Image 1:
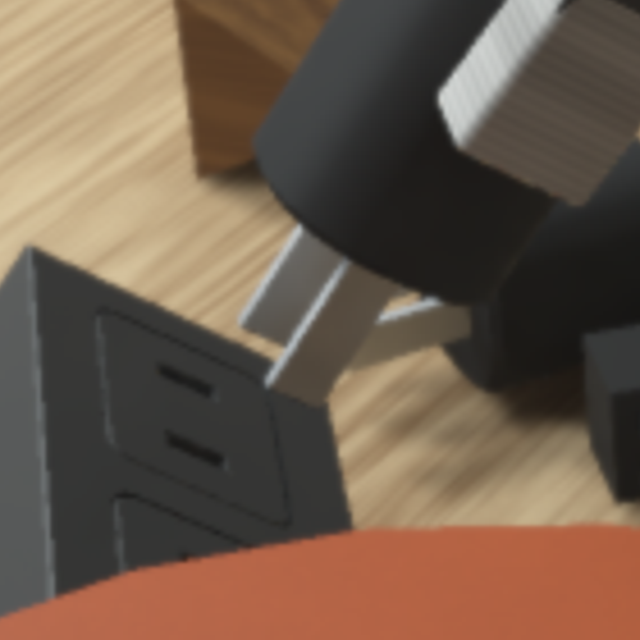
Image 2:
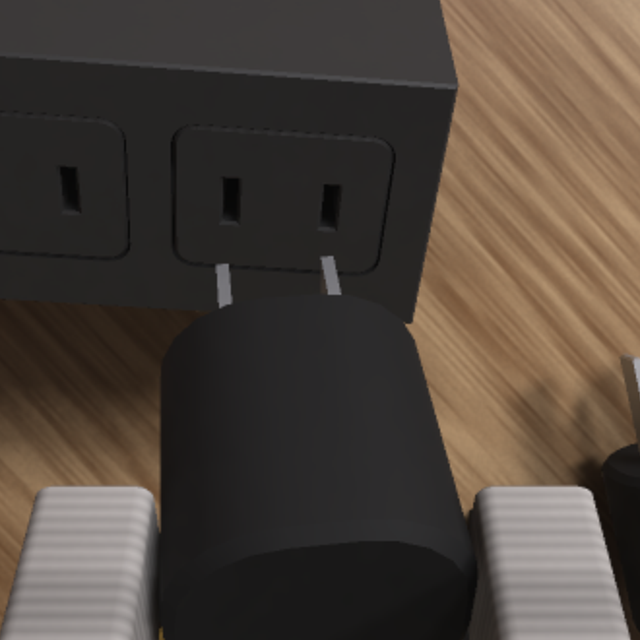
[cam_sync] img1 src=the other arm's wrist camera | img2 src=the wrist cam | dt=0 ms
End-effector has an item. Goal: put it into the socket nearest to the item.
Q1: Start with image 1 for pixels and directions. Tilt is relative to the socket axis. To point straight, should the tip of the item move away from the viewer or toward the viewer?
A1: away
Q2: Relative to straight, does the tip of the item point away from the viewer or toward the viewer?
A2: toward
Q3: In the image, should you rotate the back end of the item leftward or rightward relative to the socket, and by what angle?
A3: Rightward, 3.0°
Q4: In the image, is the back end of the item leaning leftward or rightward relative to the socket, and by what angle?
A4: Leftward, 3.0°
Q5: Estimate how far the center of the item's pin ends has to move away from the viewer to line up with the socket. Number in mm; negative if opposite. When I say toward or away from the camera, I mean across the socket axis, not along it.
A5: -2
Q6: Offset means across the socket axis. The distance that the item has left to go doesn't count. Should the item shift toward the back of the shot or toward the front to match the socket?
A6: Toward the front
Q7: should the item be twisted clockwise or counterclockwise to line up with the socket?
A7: clockwise
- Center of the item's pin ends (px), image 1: (276, 366)
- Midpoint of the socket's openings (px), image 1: (192, 415)
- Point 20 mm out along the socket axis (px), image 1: (296, 272)
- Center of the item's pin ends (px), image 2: (275, 278)
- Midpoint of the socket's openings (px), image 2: (279, 204)
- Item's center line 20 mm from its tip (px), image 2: (291, 397)
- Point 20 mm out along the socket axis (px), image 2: (275, 309)
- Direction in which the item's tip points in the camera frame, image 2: [-0.12, -0.63, 0.77]
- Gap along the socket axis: 9 mm
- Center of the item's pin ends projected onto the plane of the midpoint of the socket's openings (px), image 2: (277, 232)
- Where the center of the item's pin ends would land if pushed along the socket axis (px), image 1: (228, 432)
